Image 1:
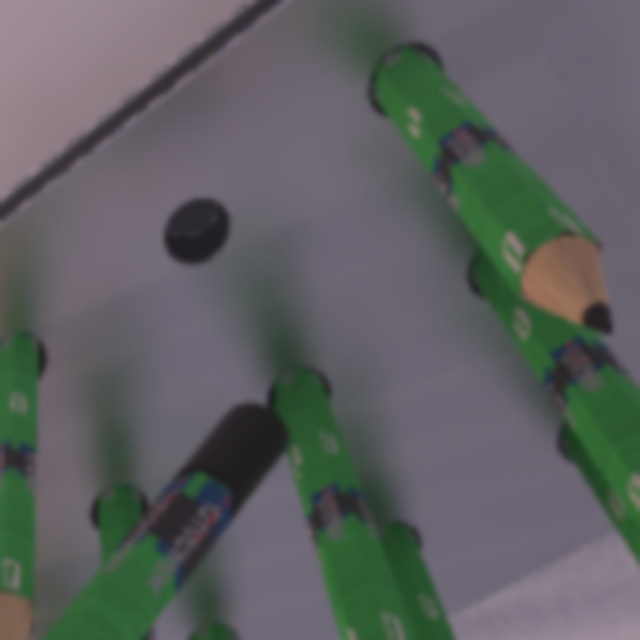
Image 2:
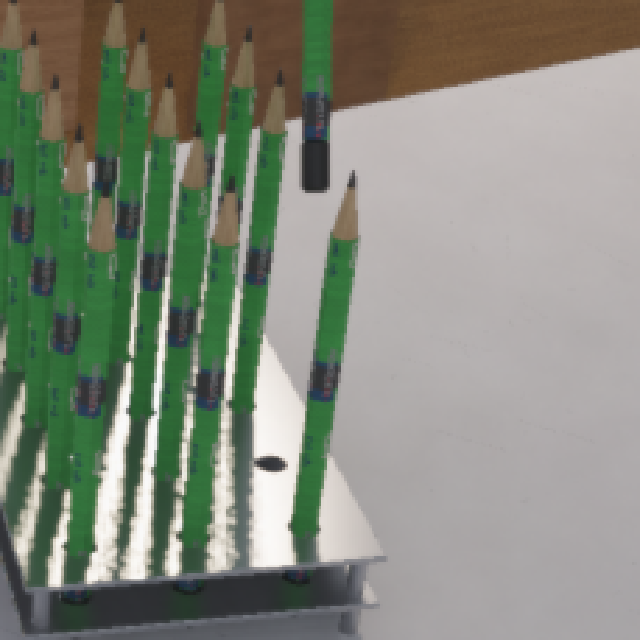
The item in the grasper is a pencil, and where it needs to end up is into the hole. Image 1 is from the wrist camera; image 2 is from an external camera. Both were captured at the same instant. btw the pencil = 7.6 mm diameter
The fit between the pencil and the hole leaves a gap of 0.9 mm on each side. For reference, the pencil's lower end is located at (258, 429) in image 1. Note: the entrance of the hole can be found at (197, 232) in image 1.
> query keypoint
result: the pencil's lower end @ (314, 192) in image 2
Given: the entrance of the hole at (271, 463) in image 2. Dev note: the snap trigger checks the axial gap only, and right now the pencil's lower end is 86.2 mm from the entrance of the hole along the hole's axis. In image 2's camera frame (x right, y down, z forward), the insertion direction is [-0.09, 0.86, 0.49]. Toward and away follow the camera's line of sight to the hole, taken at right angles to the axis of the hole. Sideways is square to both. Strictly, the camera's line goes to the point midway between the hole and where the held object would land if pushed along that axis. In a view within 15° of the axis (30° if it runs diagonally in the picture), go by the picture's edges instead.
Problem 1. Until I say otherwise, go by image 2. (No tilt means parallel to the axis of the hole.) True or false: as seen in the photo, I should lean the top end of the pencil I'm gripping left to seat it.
False

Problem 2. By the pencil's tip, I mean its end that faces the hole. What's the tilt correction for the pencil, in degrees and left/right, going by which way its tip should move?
6° left

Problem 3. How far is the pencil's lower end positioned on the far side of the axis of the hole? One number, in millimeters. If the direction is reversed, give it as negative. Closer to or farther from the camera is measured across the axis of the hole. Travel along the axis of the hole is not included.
-1

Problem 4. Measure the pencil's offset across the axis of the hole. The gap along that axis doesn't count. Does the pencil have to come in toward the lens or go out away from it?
out

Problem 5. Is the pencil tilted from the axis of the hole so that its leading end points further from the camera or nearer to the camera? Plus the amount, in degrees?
nearer, 31°

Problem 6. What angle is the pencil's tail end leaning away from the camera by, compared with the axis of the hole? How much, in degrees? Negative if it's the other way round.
31

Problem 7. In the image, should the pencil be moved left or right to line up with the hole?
Left
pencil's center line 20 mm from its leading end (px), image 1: (169, 540)
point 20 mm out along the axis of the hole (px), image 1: (206, 271)
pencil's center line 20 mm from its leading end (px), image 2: (316, 115)
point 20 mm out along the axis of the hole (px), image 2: (278, 403)
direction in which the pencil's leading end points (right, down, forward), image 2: [-0.02, 1.00, -0.03]
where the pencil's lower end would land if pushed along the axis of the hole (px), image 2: (279, 466)
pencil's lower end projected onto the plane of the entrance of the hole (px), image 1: (201, 214)
